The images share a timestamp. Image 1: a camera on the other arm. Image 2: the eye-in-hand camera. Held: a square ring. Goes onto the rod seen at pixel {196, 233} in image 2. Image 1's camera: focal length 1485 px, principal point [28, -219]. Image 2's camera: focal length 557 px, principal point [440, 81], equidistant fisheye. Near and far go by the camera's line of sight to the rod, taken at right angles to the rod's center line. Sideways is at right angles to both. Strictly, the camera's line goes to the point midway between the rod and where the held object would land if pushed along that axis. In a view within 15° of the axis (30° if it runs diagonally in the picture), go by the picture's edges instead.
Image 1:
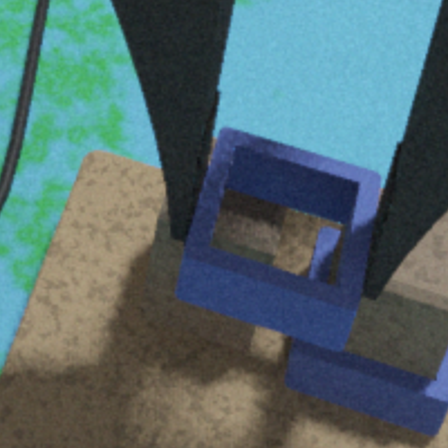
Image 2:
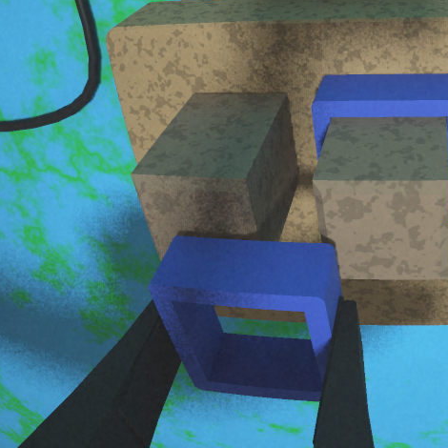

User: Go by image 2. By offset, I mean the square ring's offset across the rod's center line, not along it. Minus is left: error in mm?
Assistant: 16.2 mm

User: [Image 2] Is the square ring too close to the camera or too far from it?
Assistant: Too far

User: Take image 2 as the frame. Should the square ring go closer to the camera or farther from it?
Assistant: Closer

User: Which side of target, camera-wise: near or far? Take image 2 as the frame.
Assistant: Far.
